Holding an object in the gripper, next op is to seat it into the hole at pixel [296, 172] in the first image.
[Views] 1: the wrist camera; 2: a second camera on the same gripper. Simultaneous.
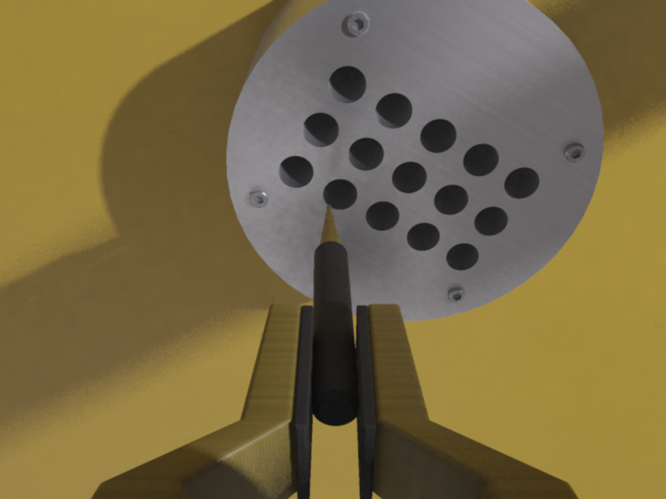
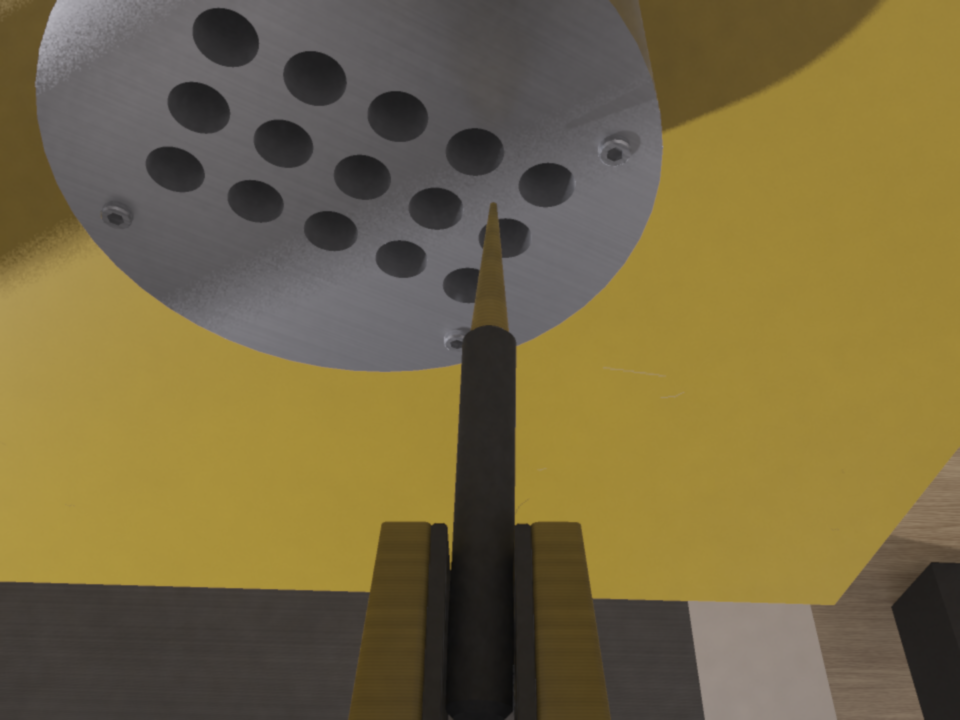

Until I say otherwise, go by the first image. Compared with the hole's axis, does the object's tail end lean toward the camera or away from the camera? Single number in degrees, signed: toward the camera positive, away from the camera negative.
4
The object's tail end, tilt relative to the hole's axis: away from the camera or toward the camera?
toward
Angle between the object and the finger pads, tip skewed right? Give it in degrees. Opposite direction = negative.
-1
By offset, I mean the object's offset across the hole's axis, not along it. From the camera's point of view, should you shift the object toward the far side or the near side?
The near side
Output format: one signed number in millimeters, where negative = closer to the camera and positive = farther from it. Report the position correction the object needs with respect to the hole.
-4.2
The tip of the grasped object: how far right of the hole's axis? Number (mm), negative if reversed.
9.4
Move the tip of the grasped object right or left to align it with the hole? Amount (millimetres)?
left, 9.4 mm
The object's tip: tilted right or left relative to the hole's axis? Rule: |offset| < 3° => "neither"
neither
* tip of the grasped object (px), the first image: (329, 206)
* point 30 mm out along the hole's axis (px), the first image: (289, 227)
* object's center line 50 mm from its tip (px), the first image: (332, 312)
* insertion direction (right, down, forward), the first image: [0.00, -0.53, 0.85]
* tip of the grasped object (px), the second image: (493, 204)
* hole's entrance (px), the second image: (546, 185)
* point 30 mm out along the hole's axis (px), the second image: (554, 317)
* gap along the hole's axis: 10.6 mm
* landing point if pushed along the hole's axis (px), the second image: (493, 162)
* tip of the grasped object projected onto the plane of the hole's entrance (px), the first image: (329, 188)
